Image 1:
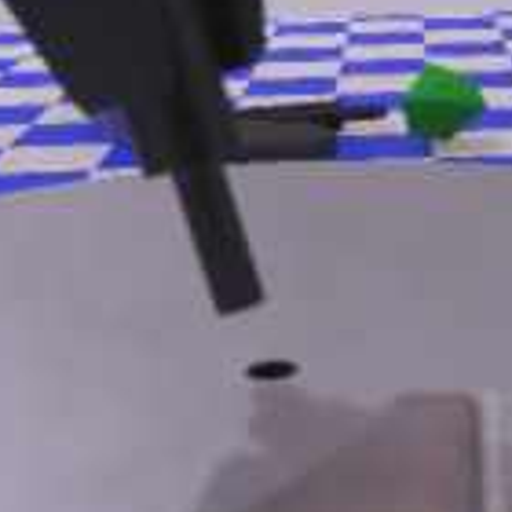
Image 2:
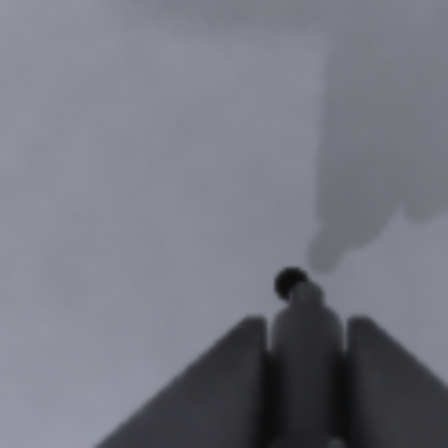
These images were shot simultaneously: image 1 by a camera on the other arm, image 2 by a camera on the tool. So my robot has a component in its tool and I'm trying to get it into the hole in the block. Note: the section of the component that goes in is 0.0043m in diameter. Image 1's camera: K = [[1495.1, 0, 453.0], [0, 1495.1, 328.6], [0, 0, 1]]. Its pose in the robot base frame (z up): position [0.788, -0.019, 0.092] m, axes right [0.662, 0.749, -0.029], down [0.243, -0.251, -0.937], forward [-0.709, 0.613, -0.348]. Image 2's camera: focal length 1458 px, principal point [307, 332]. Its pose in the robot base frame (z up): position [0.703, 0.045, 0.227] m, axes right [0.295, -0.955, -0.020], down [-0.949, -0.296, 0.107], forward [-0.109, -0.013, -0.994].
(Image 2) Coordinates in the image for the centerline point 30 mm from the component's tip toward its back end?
[307, 401]
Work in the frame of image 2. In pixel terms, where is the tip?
[307, 297]
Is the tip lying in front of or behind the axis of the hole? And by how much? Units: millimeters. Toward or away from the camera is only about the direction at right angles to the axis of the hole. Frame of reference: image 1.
in front, 0.9 mm
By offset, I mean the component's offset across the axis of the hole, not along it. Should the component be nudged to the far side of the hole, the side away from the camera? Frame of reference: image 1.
Yes
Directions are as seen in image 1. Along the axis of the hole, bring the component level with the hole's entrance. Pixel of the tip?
[247, 376]
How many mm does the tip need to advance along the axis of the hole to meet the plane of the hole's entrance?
6.2 mm
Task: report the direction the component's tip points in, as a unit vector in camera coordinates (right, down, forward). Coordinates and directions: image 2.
[0.00, -0.38, 0.92]
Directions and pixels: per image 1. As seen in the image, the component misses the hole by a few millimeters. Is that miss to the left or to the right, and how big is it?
To the left, 2.0 mm
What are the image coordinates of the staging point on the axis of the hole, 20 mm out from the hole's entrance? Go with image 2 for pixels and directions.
[286, 298]
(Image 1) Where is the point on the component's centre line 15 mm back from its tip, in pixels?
[185, 133]
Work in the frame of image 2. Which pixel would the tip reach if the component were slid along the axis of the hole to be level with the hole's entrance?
[308, 293]
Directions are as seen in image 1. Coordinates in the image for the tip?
[241, 307]
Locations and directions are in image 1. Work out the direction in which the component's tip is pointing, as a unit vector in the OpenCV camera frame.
[0.28, 0.94, 0.21]
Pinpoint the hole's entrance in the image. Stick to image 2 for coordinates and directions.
[292, 285]
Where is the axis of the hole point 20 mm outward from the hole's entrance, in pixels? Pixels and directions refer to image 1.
[253, 140]
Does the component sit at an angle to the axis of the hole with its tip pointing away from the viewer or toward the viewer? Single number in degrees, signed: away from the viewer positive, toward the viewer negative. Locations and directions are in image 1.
-9.7
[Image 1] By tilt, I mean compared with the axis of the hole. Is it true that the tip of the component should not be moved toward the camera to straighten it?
Yes
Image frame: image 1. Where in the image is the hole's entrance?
[271, 370]
